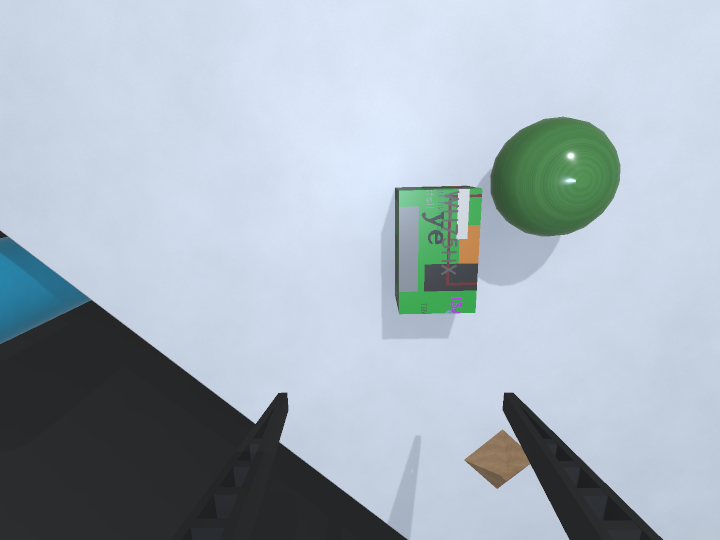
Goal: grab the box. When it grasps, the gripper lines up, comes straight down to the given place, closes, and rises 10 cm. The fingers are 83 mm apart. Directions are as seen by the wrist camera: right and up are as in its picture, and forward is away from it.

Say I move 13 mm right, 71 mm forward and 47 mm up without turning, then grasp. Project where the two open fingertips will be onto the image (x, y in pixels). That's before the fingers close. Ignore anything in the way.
[333, 276] and [478, 275]

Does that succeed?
Yes.

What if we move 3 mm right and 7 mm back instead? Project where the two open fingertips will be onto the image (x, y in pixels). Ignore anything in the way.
[293, 407] and [519, 407]

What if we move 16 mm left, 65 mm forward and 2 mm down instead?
[281, 365] and [430, 365]

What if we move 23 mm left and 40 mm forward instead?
[256, 373] and [424, 372]
